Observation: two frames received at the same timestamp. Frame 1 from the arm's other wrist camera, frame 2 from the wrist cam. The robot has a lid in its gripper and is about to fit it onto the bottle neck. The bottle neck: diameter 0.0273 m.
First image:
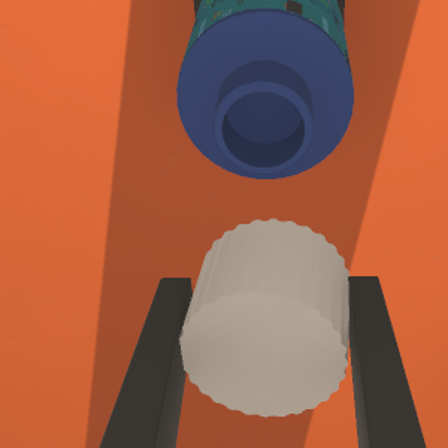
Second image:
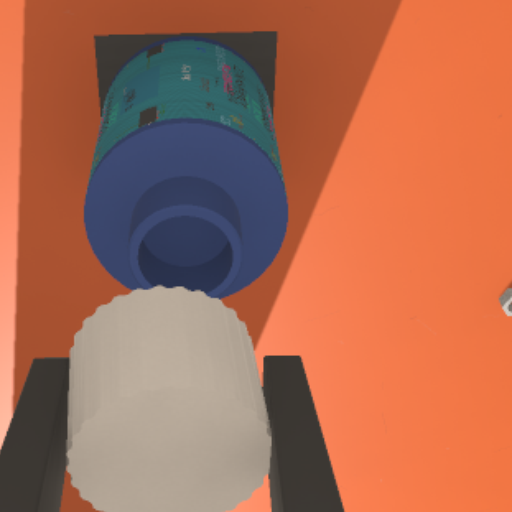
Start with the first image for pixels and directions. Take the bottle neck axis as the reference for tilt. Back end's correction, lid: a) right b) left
a

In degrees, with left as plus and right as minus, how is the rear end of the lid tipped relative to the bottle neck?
+5°

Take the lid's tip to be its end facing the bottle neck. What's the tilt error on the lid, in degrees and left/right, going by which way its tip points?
5° right

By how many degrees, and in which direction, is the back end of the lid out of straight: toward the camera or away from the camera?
2°, toward the camera

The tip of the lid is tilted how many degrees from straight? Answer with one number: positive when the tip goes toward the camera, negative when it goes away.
-2°

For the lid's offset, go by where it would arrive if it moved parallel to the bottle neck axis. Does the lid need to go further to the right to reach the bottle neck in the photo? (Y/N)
N

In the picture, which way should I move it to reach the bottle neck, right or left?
left

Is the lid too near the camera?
No
